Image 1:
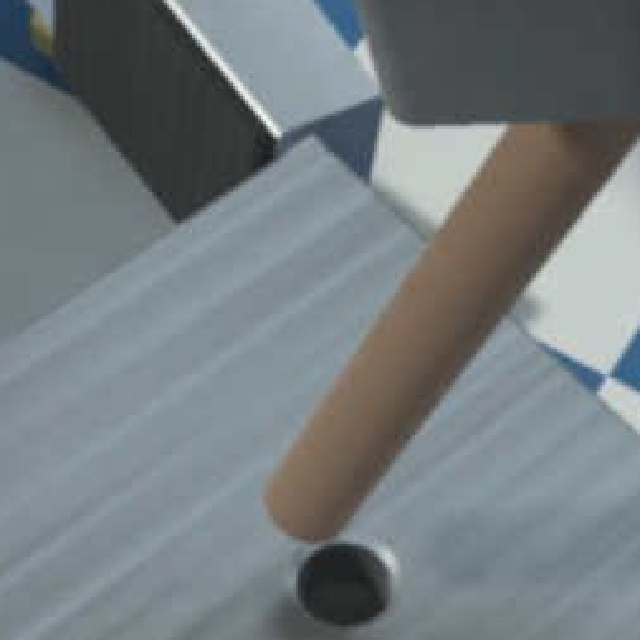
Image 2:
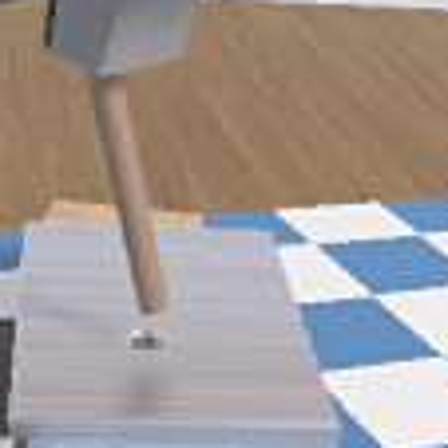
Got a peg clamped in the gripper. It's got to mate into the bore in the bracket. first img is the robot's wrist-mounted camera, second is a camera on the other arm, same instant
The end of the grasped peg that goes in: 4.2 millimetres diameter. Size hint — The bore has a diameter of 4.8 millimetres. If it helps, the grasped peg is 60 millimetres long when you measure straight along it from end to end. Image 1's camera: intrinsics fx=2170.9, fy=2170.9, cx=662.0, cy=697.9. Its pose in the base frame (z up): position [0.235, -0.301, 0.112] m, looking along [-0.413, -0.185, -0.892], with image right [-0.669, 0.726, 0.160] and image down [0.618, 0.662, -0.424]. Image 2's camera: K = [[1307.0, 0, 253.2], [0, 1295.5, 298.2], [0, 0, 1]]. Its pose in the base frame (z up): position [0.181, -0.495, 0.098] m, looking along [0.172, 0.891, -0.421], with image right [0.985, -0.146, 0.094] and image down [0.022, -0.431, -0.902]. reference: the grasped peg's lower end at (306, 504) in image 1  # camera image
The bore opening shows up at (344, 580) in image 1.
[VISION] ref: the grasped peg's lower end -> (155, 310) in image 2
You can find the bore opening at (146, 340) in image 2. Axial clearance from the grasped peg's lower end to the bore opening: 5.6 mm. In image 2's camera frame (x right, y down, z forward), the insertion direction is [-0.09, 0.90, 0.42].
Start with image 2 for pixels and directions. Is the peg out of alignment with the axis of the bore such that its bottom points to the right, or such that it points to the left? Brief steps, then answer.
Bottom at (155, 310)
20 mm back along its center line: (123, 166)
If it were straight, that would be at (165, 170)
The difference has a component of 42.4 px to the left
At about 7.79 px/mm, that's 42.4 / 7.79 = 5.4 mm
Its top leans asin(5.4 / 20) = 16° that way, so its bottom points to the right
Answer: right

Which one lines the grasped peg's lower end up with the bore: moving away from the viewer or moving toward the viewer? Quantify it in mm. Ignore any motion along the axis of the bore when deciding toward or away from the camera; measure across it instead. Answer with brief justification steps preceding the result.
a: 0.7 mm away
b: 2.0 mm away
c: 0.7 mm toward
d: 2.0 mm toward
Image 2: bottom at (155, 310), bore at (146, 340)
Image 1: bottom at (306, 504), bore at (344, 580)
Let g be the gap along the axis, d the offset away from image 2's camera, and s the offset to the right in image 2
s ≈ 0.9 mm
In image 2 it looks 4.1 mm out along the axis: 0.89 g + 0.46 d = 4.1
In image 1 it looks 3.5 mm out along the axis: 0.47 g - 0.67 d - 0.58 s = 3.5
Solving: g = 5.7 mm, d = -2.0 mm
Answer: b

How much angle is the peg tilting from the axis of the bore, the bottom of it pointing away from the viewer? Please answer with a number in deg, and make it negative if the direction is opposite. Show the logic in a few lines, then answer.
If it were straight, the peg would be seen about 64° from end-on
It's seen about 76° from end-on
Its top leans 76 - 64 = 12° away from the viewer, so its bottom points toward the viewer
Answer: -12
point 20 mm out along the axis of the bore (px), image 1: (359, 352)
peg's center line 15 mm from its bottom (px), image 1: (430, 332)
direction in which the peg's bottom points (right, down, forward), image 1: [-0.47, 0.41, 0.78]
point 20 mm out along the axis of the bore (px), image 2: (155, 205)
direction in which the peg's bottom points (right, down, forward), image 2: [0.19, 0.95, 0.25]
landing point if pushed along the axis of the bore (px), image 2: (152, 347)
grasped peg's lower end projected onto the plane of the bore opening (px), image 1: (305, 561)

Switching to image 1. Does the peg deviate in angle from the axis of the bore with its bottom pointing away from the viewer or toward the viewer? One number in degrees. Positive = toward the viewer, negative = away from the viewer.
2

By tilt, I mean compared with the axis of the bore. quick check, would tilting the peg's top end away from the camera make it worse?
yes
